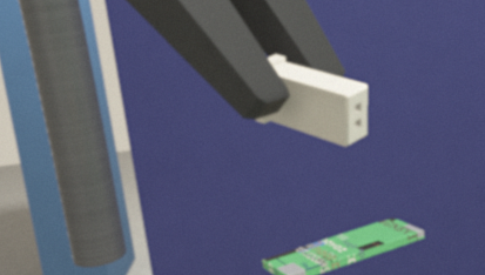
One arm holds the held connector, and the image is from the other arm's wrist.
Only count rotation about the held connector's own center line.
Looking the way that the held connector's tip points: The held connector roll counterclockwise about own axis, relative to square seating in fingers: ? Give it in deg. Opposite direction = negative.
-5
